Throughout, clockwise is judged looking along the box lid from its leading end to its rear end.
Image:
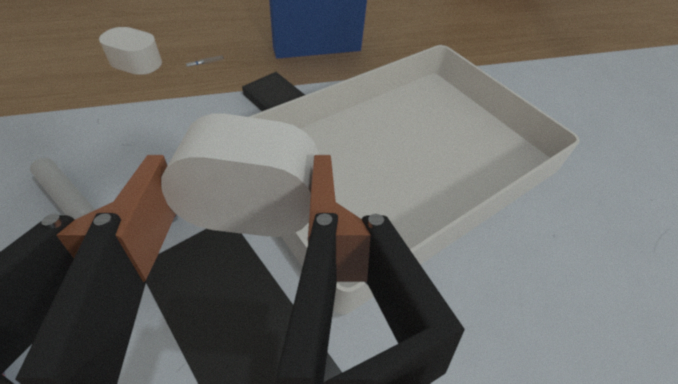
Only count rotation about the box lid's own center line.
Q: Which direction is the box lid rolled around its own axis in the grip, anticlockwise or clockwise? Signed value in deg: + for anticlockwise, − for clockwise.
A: 9
